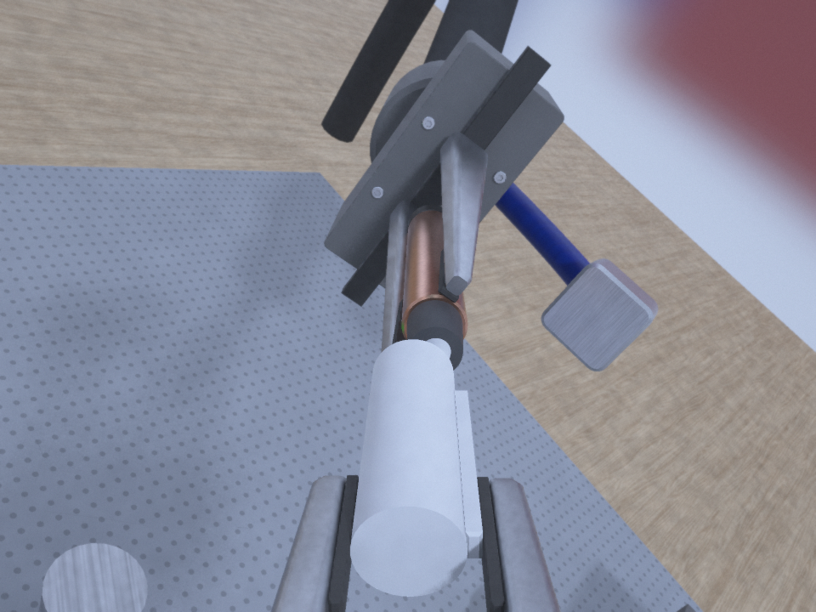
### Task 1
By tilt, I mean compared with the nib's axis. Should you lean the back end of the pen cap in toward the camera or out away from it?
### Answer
toward

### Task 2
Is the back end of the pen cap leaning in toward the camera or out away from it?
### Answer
away

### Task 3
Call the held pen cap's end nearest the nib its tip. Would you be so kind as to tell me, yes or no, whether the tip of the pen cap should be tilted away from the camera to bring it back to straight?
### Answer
Yes

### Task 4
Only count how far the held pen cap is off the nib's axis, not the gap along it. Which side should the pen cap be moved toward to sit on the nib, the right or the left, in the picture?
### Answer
right
